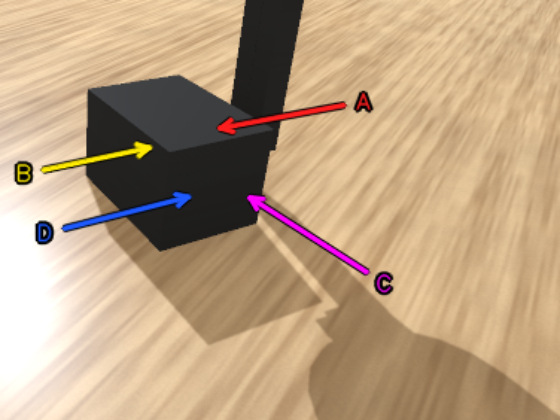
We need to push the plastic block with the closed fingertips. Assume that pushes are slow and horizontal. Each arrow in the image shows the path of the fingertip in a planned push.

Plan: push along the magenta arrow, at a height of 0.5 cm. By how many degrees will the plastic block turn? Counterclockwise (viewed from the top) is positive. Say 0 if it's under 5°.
0
